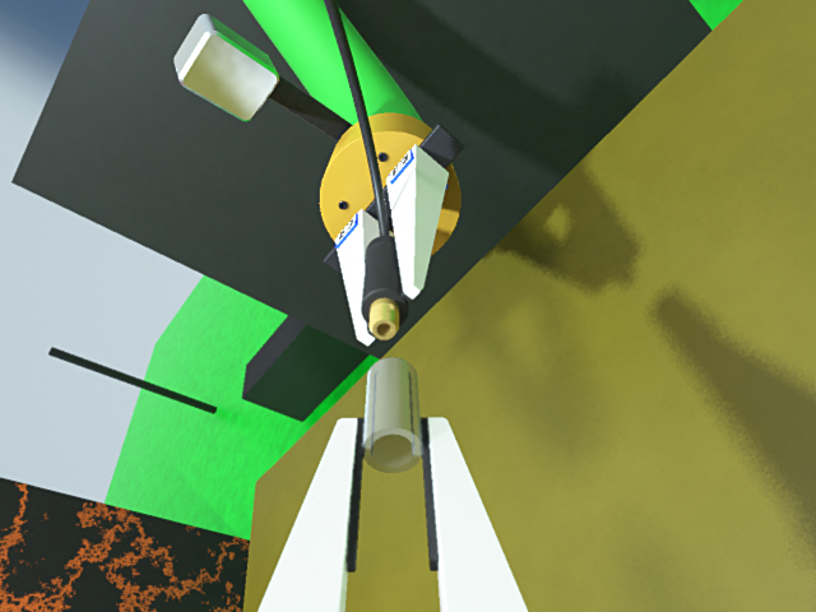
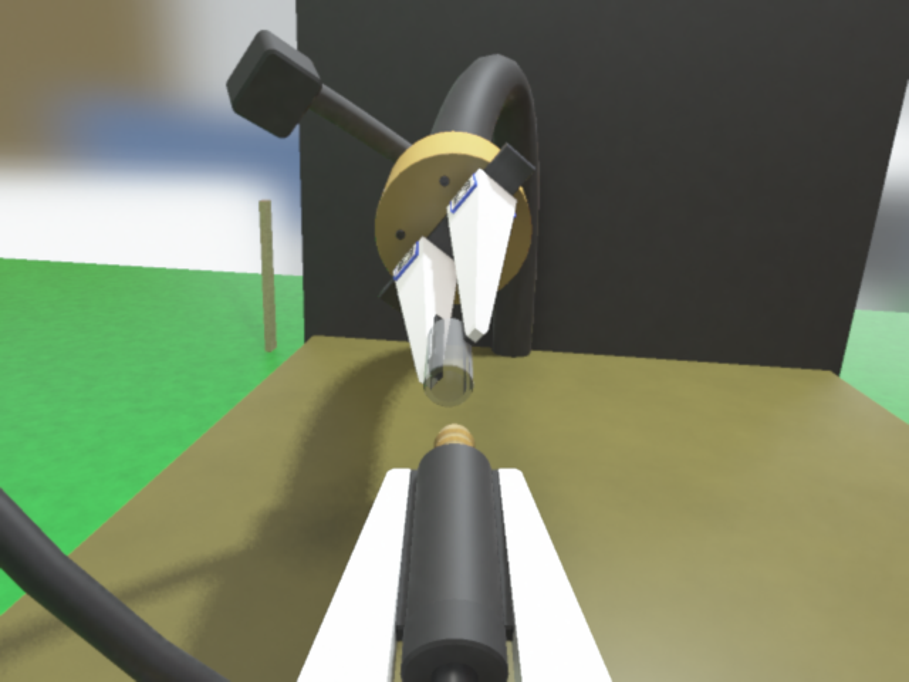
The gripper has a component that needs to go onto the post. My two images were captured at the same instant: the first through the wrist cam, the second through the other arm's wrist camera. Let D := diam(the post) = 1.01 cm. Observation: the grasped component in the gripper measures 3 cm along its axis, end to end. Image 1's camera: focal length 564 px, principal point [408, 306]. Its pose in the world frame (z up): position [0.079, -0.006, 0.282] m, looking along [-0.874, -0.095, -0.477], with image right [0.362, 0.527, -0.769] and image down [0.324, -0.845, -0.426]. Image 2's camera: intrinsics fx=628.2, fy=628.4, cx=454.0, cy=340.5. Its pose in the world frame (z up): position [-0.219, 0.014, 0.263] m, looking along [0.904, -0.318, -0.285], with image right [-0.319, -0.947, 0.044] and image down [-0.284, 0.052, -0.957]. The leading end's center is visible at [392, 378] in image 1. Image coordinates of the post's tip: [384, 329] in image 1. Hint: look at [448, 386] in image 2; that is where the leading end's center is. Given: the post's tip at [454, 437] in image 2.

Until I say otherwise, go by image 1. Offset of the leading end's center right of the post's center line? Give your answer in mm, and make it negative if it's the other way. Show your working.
Leading end at [392, 378], post at [384, 329]
Gap along the axis ≈ 27.1 mm
Pushed straight on, it lands at [392, 329]
Its miss has a component of 8.4 px right
Scale that way ≈ 3.03 px/mm
Offset = 8.4 / 3.03 = 2.8 mm
Answer: 2.8
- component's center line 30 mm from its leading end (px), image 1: [392, 451]
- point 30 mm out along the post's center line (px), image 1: [382, 384]
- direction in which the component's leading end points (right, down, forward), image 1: [-0.02, -0.48, 0.88]
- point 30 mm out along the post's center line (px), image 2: [454, 375]
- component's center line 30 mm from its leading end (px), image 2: [449, 338]
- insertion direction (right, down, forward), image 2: [0.00, 0.47, -0.88]
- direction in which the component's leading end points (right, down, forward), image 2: [0.00, 0.47, -0.88]
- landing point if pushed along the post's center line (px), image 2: [447, 444]
